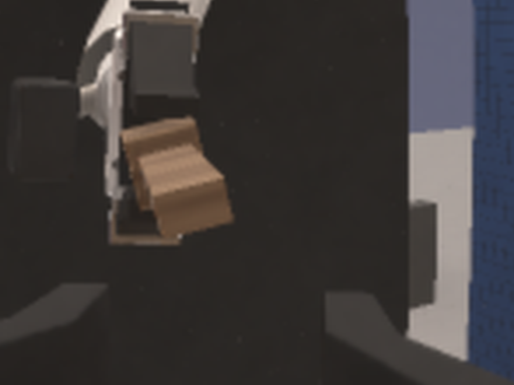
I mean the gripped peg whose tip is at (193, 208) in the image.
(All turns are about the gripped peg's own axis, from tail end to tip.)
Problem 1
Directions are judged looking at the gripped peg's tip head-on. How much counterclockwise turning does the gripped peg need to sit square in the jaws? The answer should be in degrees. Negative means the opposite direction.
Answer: -17
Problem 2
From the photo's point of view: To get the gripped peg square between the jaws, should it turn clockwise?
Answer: Yes
